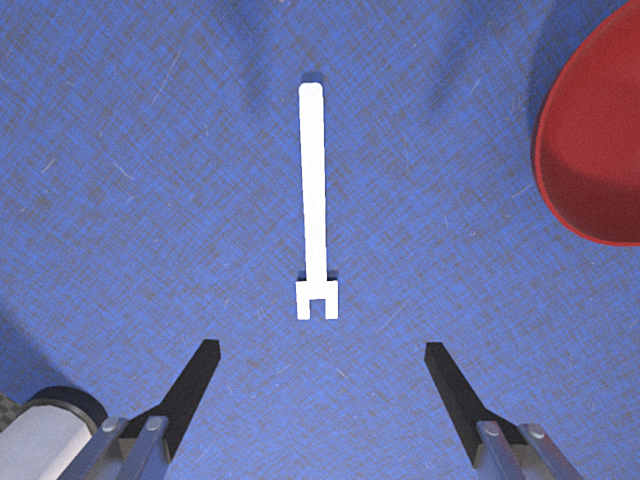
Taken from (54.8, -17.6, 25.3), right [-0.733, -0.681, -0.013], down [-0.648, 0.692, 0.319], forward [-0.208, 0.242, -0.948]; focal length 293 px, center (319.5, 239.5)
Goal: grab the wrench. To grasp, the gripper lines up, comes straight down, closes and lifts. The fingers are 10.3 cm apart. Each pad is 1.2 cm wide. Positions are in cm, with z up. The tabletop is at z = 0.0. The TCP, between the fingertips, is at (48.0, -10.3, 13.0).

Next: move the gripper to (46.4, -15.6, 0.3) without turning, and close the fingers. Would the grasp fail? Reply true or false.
true

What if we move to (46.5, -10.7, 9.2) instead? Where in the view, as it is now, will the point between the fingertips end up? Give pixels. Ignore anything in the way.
(345, 319)

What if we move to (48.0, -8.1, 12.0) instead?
(295, 361)
